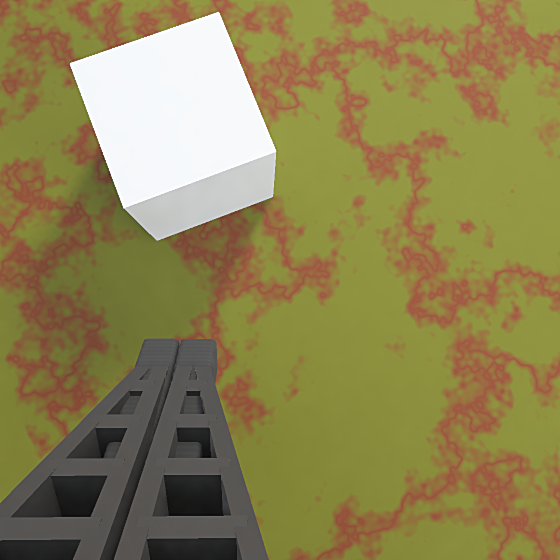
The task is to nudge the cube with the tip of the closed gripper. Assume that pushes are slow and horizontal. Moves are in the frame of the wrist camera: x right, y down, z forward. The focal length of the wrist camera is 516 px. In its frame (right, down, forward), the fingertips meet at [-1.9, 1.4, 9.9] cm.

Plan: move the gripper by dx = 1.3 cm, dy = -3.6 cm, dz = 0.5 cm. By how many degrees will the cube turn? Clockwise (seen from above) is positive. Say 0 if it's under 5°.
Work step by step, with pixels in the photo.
The push goes from [181, 353] to [250, 172].
In the photo, it goes mostly up.
The center of mass is at [184, 138].
The push's line passes right of the center of mass.
Pushing up, right of the center of mass, turns it counterclockwise.
Answer: -19

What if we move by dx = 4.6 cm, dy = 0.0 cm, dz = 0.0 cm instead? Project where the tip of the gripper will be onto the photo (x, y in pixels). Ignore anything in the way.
[423, 353]
